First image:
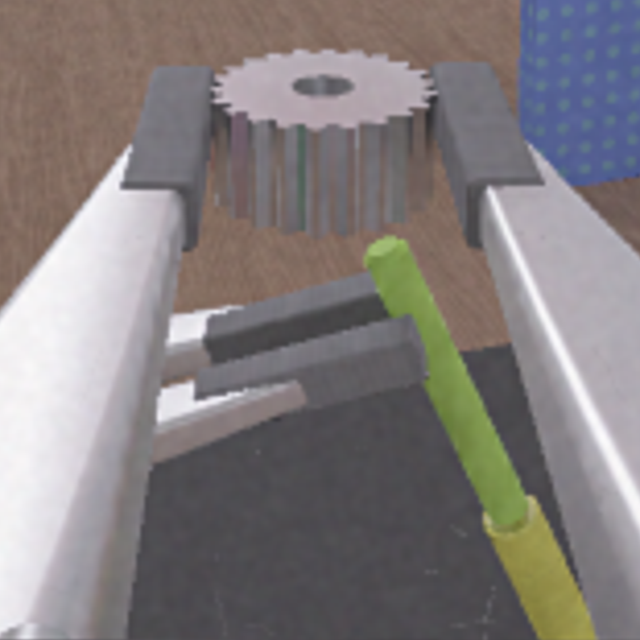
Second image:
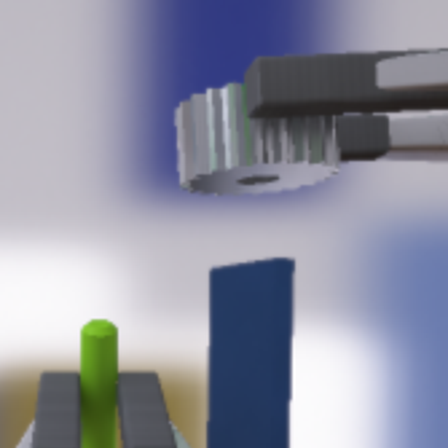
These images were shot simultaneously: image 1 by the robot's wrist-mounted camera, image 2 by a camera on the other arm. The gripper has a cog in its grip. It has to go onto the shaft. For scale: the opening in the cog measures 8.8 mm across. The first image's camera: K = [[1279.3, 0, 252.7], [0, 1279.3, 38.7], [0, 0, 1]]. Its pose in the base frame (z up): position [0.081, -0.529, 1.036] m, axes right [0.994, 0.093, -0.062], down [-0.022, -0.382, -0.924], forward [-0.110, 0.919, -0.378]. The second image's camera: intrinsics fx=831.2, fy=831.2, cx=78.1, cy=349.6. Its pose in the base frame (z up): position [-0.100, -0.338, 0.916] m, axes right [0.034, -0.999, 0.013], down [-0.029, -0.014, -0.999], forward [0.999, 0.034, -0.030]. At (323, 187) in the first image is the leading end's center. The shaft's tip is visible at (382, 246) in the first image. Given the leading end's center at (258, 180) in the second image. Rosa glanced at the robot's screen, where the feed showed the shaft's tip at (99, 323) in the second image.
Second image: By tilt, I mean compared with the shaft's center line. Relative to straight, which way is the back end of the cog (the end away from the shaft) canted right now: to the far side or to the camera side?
Far side
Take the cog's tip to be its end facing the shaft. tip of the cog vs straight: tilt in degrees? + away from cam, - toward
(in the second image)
-23°
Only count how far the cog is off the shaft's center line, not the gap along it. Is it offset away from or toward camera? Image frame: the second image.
Away
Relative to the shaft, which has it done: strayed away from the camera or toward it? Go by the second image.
away
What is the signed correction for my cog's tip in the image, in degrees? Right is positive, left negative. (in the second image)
-6°
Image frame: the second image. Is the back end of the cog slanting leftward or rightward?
It slants leftward.
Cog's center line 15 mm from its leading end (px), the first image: (322, 89)
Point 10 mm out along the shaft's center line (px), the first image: (360, 199)
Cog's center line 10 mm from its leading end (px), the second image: (255, 130)
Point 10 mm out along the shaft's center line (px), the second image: (100, 278)
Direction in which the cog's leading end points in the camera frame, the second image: [0.06, 1.00, -0.01]
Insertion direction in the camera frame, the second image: [0.00, 0.92, 0.39]
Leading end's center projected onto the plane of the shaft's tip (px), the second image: (246, 319)
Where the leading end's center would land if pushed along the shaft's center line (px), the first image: (403, 352)
